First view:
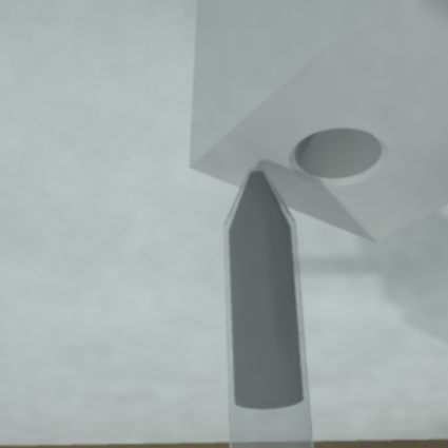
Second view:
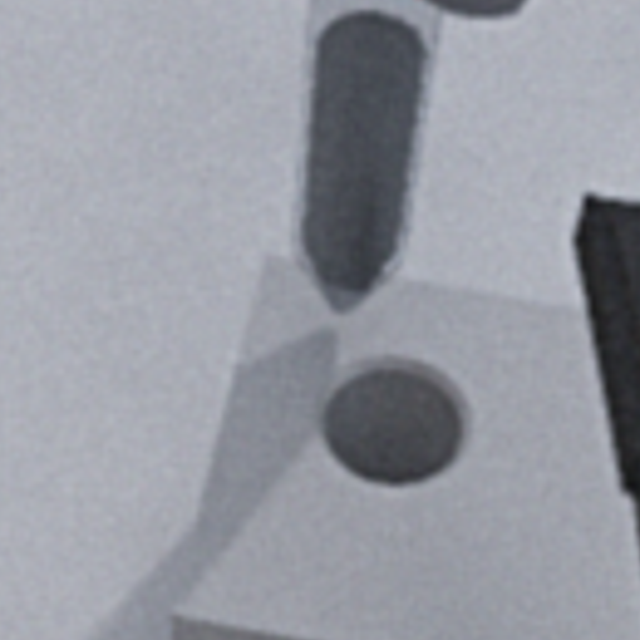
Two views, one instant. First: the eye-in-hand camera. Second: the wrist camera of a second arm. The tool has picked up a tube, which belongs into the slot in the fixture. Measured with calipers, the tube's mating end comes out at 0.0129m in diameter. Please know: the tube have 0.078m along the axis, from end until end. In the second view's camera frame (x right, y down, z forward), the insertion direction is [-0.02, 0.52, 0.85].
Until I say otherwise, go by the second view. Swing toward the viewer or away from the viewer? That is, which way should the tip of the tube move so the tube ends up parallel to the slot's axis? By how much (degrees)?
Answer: 2° toward
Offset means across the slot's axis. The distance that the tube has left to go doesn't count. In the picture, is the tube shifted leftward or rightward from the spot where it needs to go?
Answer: It's shifted leftward.
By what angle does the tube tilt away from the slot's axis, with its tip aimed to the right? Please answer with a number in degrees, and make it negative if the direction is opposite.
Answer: -1
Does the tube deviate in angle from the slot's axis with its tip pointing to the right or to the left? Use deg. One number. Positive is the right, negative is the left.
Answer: -1
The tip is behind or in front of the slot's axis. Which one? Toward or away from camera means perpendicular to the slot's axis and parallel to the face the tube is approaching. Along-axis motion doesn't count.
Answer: behind
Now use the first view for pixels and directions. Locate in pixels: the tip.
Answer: (256, 171)
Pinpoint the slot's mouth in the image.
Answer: (338, 159)
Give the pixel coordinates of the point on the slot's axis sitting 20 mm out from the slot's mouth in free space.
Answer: (342, 255)
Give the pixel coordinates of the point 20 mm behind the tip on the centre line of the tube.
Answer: (261, 269)
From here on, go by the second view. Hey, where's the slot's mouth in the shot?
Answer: (392, 420)
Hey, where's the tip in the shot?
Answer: (342, 303)
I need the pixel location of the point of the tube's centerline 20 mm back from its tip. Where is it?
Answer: (354, 196)
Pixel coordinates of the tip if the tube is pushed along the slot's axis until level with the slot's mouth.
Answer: (341, 320)
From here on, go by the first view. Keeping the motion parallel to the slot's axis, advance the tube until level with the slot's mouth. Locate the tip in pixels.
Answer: (256, 155)
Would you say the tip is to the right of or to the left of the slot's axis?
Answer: left
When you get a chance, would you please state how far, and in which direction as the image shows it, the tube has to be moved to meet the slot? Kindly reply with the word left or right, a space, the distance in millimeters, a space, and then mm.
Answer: right 15 mm
